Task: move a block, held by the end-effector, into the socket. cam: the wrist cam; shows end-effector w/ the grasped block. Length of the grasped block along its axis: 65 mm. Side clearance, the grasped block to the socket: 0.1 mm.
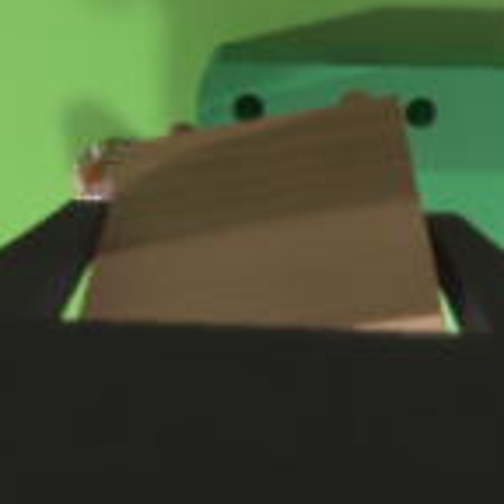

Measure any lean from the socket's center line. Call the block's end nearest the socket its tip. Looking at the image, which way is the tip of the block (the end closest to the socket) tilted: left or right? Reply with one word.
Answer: right

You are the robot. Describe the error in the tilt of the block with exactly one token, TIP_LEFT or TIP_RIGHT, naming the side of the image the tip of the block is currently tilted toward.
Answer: TIP_RIGHT

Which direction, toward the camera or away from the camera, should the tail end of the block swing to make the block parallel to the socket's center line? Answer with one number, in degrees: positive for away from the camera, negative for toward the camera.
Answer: -20

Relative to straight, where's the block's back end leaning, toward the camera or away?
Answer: It's leaning away from the camera.

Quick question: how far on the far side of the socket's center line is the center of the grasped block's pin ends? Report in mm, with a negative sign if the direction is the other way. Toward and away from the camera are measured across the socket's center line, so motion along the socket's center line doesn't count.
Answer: -4

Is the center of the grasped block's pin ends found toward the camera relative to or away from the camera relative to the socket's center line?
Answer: Toward

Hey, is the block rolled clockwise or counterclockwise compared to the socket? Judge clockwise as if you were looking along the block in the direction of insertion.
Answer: Counterclockwise

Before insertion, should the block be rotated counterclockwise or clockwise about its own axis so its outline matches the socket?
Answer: Clockwise

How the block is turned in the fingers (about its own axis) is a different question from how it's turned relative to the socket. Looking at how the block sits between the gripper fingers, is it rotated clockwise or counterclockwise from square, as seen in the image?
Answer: Counterclockwise

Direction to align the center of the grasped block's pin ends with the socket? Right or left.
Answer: Right

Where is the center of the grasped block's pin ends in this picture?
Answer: (267, 117)

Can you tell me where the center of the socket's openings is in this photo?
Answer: (334, 111)

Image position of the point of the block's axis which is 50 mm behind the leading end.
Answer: (261, 294)

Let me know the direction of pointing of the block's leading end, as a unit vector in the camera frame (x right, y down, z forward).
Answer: [0.02, -0.55, 0.83]

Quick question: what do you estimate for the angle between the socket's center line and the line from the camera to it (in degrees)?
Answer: 18 degrees

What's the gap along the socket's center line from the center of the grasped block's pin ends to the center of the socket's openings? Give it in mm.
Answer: Hard to tell from this far: roughly 4 to 23 mm. A closer look would settle it.

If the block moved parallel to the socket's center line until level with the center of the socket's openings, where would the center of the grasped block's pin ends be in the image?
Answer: (267, 108)

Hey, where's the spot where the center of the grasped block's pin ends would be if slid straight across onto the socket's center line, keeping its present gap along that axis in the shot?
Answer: (338, 119)

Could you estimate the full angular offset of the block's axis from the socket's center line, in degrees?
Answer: 21 degrees
